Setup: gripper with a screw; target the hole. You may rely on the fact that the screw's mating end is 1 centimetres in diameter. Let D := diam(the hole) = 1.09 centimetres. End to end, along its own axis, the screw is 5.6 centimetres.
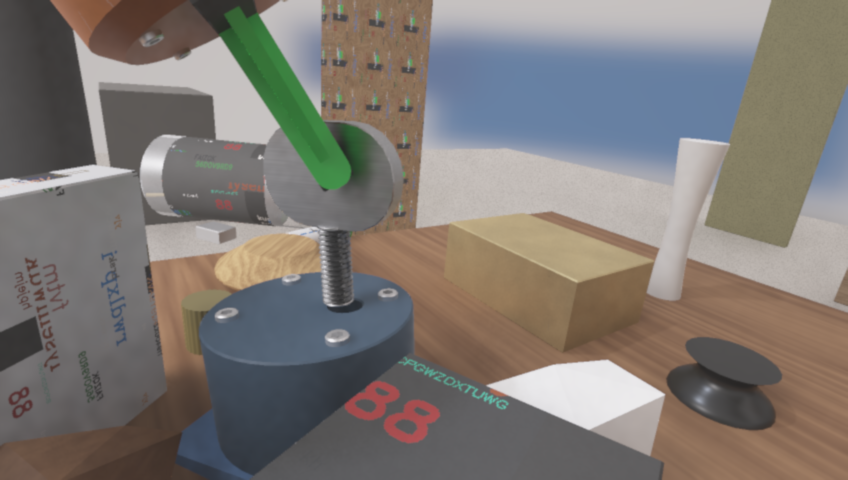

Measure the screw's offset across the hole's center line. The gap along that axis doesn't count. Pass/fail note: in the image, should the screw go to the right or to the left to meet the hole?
To the right
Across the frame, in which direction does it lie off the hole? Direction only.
left
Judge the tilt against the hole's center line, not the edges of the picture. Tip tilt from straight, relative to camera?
2° away from the camera.
